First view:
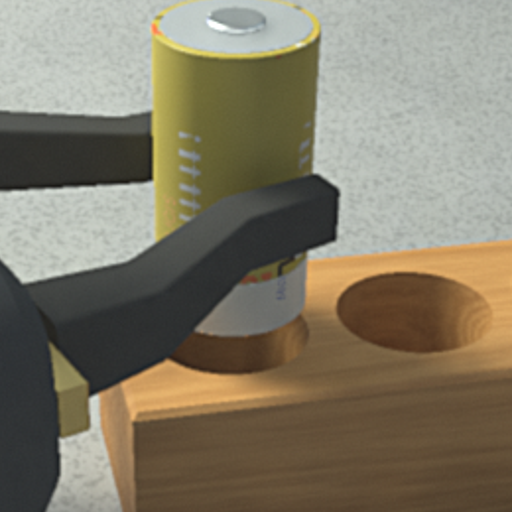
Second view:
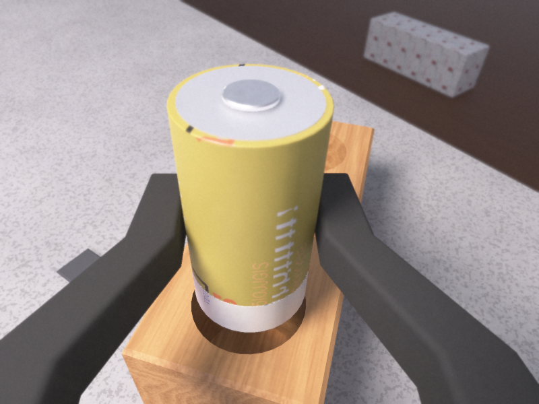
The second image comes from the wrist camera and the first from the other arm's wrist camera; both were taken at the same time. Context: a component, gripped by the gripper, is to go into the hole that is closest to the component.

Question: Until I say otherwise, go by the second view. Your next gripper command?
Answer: It's lined up and straight, so guide it straight in.

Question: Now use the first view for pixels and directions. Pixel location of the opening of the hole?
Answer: (229, 330)

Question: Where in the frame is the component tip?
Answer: (230, 297)

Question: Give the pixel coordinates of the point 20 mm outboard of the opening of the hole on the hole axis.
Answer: (230, 251)

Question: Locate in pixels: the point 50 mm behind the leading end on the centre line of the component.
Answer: (235, 78)

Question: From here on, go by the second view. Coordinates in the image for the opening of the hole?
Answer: (248, 300)

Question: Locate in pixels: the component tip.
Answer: (250, 283)

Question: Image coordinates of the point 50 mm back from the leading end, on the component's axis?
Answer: (251, 144)

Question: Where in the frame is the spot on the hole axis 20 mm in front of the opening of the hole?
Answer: (248, 259)

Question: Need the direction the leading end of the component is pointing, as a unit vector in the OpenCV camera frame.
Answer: [-0.03, 0.74, 0.68]

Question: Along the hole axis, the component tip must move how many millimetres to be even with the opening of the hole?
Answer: 9 mm

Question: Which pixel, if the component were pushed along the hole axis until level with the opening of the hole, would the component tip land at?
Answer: (250, 300)

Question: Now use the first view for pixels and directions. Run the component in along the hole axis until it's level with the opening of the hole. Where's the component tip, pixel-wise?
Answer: (230, 332)
